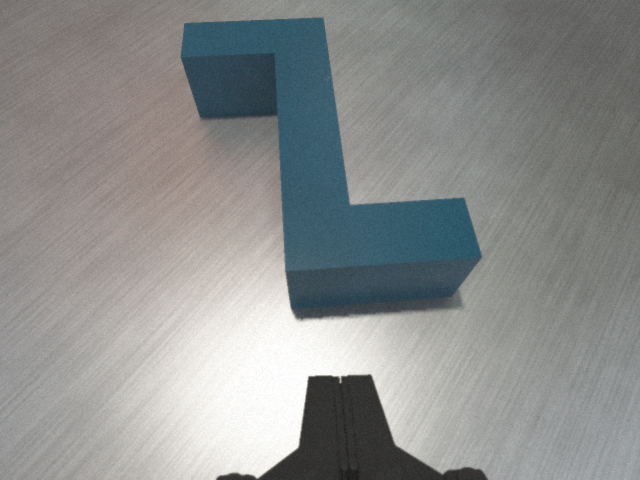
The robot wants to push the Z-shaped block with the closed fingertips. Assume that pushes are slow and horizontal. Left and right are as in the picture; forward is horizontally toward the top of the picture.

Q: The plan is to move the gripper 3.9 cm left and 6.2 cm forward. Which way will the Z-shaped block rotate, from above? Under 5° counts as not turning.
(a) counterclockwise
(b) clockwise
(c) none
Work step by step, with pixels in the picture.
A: The push goes from (339, 390) to (217, 193).
In the picture, it goes mostly up.
The center of mass is at (308, 150).
The push's line passes left of the center of mass.
Pushing up, left of the center of mass, turns it clockwise.
Answer: b
